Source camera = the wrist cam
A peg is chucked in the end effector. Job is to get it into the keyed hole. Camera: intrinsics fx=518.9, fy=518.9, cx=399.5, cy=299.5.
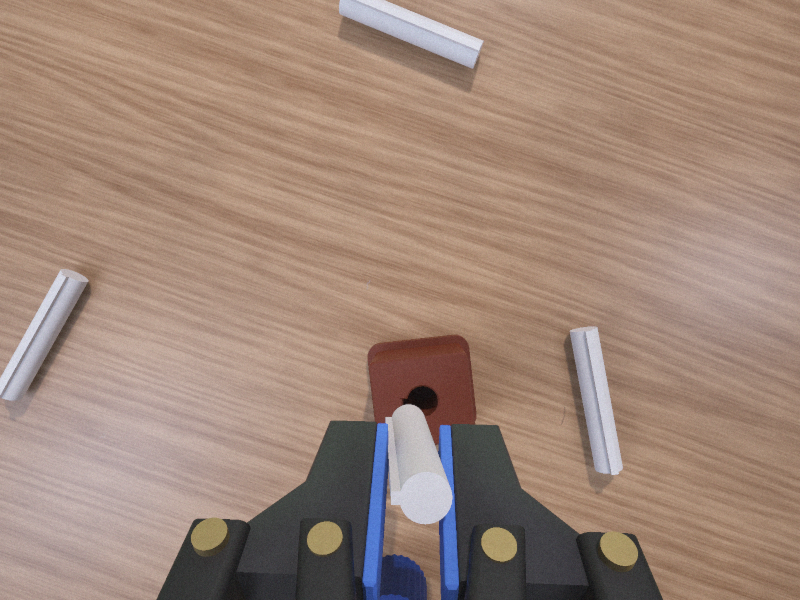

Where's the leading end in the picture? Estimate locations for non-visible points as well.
(408, 421)

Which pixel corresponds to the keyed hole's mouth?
(422, 401)

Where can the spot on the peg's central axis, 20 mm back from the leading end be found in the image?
(415, 453)

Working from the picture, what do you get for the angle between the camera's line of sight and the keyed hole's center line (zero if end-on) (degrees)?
13

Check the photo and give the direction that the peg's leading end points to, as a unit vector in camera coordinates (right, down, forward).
[-0.05, -0.03, 1.00]

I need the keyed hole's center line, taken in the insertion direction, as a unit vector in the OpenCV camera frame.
[0.03, -0.04, 1.00]

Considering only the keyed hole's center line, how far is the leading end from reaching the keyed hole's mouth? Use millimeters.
Can't tell exactly when looking along the axis: about 7 to 21 mm. A look from the side would settle it.

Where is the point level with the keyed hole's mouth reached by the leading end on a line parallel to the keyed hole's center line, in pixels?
(409, 403)

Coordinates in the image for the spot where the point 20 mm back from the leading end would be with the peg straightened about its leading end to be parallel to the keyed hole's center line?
(406, 454)

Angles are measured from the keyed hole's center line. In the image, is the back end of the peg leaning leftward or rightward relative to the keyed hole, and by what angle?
Rightward, 5°

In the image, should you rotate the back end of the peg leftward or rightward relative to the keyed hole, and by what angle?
Leftward, 5°

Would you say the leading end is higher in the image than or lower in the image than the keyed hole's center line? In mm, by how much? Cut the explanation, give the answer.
0.3 mm lower

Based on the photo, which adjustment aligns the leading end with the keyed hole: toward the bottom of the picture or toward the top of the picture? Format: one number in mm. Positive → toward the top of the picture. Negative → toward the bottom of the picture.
0.3

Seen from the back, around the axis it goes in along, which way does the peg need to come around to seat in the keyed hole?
Counterclockwise

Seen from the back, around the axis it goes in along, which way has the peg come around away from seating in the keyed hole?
Clockwise

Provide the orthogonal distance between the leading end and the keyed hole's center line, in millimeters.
3.2
